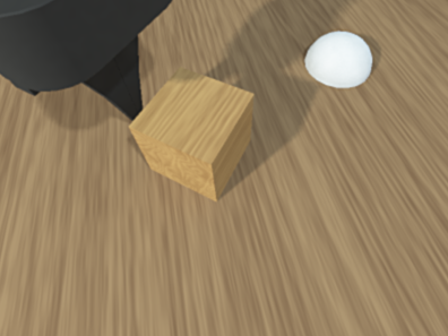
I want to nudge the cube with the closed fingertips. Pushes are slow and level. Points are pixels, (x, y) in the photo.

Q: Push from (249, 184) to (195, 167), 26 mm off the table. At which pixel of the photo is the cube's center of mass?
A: (198, 134)

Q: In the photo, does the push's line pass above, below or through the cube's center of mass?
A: Below it

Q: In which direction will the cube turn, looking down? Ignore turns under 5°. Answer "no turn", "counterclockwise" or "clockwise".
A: clockwise
